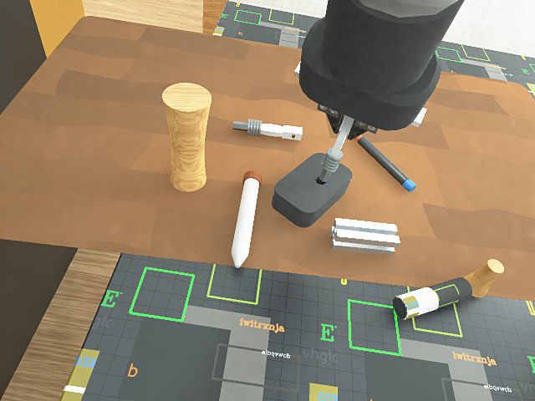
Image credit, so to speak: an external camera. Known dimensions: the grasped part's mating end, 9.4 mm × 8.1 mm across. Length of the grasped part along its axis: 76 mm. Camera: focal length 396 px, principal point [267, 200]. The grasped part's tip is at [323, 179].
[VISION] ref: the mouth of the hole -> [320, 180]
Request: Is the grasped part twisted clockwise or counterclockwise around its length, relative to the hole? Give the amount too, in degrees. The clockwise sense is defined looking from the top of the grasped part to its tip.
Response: Hard to tell from this view: probably between 3 degrees clockwise and 32 degrees counterclockwise. A closer look or another angle would help.
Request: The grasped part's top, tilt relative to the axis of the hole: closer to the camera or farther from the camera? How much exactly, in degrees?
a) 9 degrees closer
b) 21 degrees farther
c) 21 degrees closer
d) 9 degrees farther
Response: d
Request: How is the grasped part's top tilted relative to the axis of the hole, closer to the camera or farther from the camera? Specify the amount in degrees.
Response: Farther, 9 degrees
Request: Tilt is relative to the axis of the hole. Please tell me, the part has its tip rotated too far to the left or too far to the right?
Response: Too far to the left.
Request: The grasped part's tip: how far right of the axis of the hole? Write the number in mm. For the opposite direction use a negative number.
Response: 2.0
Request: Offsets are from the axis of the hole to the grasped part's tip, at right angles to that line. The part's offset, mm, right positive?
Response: 2.0 mm
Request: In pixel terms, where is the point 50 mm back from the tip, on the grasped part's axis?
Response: [343, 134]
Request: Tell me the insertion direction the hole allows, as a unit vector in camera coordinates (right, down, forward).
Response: [-0.14, 0.66, 0.74]
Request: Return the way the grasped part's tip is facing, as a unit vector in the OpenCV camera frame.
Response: [-0.25, 0.73, 0.64]
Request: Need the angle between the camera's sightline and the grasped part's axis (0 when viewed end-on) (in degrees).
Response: 56 degrees
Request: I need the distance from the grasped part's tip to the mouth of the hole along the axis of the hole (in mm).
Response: 3.0 mm
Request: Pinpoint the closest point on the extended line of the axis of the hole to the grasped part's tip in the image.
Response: [321, 178]
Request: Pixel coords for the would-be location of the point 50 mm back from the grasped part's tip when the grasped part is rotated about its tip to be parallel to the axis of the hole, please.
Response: [337, 138]
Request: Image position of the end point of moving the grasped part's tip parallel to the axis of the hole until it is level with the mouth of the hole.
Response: [322, 181]
